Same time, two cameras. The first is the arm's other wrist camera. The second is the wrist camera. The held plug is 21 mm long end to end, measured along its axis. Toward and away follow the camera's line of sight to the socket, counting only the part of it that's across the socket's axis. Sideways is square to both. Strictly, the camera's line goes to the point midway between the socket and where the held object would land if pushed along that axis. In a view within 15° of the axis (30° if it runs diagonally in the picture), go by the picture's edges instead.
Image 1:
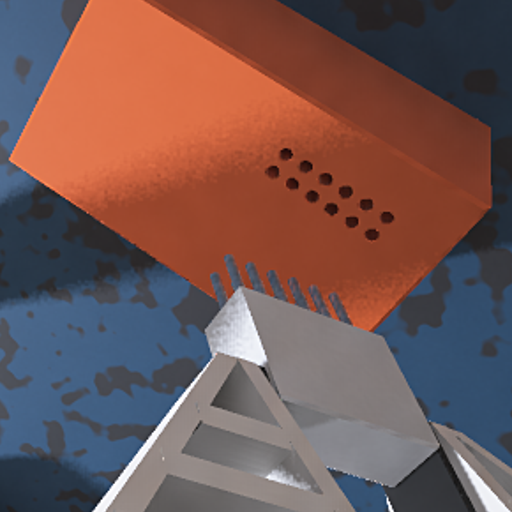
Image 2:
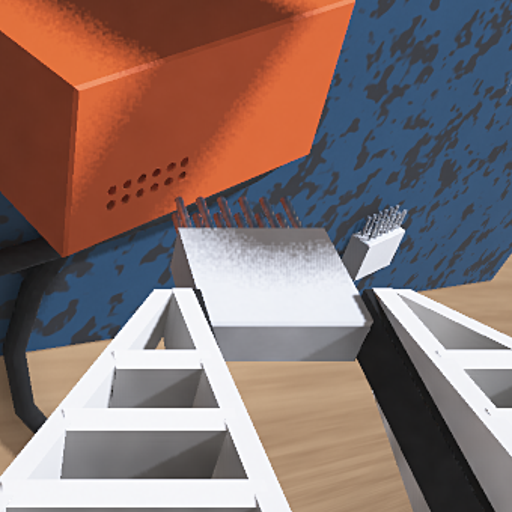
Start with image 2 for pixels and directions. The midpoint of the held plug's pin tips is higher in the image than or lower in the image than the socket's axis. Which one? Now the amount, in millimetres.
higher, 4 mm
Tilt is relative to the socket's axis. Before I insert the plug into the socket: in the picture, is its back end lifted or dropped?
Dropped
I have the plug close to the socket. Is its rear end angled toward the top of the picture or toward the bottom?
Bottom
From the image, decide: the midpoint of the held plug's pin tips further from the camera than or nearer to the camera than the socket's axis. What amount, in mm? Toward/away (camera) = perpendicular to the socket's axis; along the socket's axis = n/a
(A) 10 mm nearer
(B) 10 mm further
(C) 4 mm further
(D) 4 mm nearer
D
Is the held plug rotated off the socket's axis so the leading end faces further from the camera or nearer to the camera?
further
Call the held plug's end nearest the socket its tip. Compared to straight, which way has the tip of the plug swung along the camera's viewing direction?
Away from the camera
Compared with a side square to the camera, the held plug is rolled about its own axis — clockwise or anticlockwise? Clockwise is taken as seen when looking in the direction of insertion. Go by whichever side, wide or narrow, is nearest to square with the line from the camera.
clockwise
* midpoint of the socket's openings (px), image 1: [328, 194]
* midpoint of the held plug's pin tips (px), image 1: [274, 286]
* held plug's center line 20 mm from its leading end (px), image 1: [337, 437]
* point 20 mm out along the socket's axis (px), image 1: [297, 267]
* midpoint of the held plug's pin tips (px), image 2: [229, 207]
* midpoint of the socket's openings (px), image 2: [148, 183]
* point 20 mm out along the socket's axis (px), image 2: [255, 271]
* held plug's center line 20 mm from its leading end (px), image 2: [281, 337]
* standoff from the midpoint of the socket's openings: 14 mm
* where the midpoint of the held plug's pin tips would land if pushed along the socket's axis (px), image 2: [153, 149]
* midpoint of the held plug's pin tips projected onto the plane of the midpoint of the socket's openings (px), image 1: [298, 233]
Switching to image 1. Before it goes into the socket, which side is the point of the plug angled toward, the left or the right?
It's angled toward the left.
